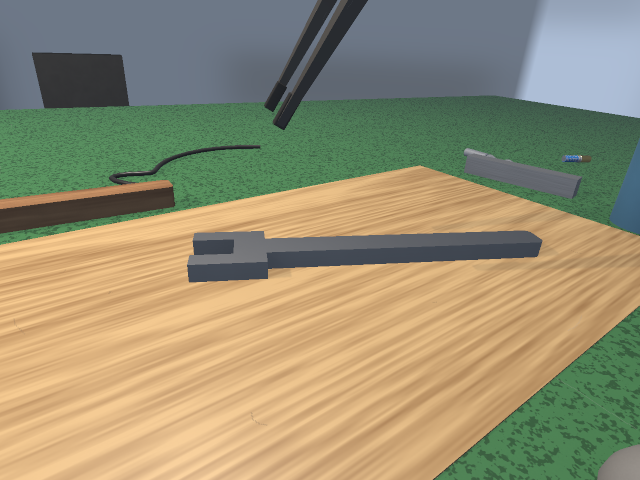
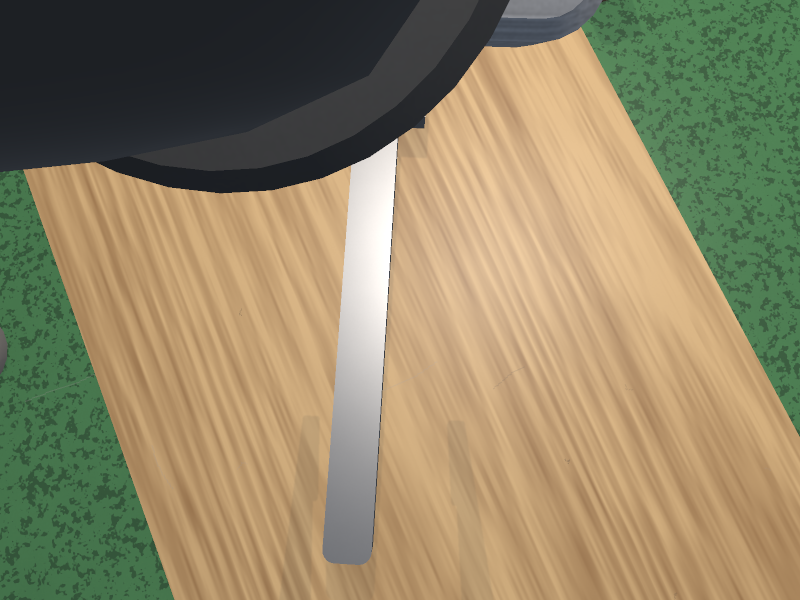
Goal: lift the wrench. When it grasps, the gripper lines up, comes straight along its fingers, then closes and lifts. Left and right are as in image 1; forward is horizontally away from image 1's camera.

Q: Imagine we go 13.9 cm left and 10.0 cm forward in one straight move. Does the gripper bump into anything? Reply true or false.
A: false
